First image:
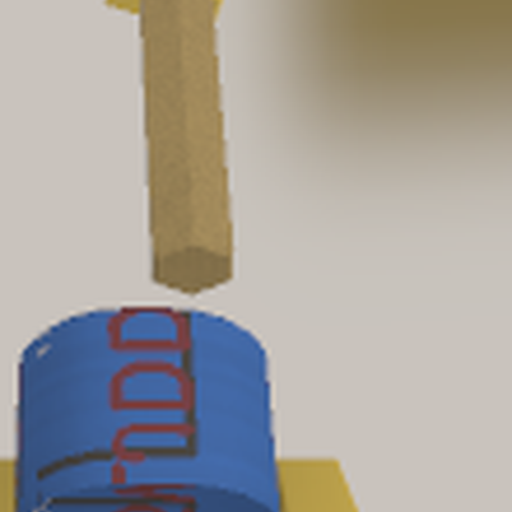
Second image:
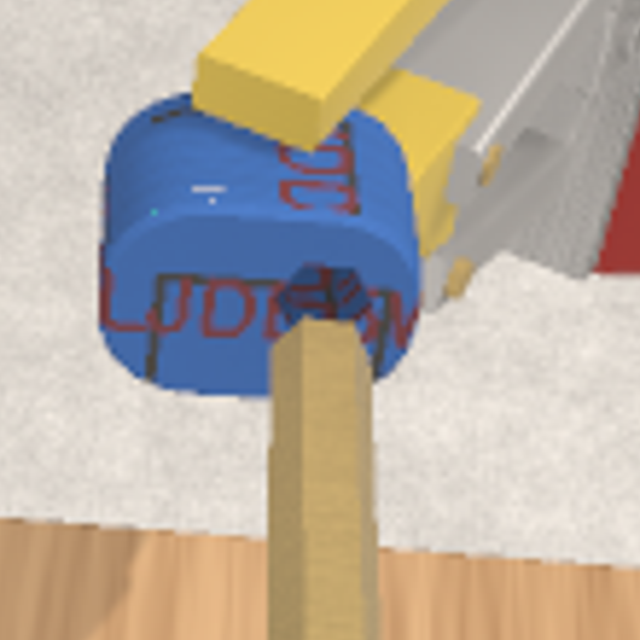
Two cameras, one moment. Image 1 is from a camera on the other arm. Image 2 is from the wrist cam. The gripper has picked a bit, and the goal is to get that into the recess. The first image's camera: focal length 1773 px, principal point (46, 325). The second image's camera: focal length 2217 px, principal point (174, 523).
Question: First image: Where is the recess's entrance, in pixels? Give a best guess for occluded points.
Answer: (161, 360)
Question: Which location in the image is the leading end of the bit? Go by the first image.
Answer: (192, 270)
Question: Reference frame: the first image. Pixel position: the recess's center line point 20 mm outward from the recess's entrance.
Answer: (152, 170)
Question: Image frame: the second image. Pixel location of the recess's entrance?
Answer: (323, 301)
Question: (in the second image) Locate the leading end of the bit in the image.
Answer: (320, 350)
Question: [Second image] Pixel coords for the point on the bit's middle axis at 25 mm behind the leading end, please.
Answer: (323, 583)
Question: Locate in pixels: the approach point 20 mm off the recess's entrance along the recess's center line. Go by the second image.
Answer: (337, 469)
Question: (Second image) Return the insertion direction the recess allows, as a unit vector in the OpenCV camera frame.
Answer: [-0.01, -0.70, 0.71]
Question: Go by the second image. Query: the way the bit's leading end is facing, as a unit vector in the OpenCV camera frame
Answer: [0.04, -0.70, 0.71]
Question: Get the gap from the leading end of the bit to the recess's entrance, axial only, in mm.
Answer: 10.0 mm
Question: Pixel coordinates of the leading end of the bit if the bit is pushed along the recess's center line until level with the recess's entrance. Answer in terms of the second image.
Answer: (314, 270)
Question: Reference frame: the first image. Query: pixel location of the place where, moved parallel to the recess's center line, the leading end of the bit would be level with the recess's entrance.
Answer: (198, 369)
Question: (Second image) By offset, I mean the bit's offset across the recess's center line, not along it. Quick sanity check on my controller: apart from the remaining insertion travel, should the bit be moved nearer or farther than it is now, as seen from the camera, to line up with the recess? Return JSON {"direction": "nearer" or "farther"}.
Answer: {"direction": "farther"}
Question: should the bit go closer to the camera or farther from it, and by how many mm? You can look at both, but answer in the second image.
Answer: farther from the camera, 3.3 mm
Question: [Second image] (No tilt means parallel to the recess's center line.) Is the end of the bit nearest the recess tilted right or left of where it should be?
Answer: right
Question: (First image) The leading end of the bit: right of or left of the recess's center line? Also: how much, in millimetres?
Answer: right, 3.0 mm
